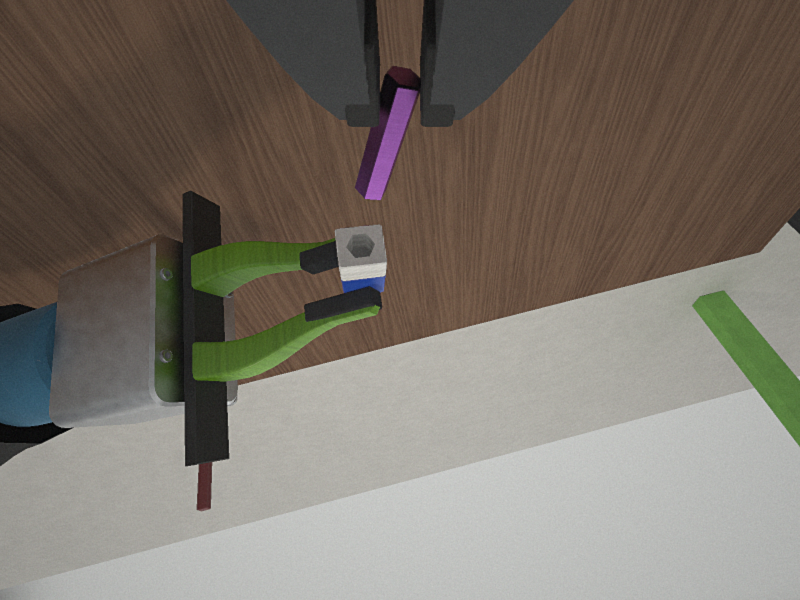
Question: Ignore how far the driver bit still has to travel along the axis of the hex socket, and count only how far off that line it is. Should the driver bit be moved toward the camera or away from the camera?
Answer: toward the camera

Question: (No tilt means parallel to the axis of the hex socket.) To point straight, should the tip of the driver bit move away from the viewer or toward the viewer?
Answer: away

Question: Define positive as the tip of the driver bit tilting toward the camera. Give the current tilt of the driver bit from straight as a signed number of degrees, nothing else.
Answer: 16

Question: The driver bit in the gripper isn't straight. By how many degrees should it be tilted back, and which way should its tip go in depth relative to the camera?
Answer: 16°, tip away from the camera

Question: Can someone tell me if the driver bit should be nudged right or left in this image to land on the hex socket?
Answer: It should be nudged left.

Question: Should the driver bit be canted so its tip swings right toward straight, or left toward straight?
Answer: Right

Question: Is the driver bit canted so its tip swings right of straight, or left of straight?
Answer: Left
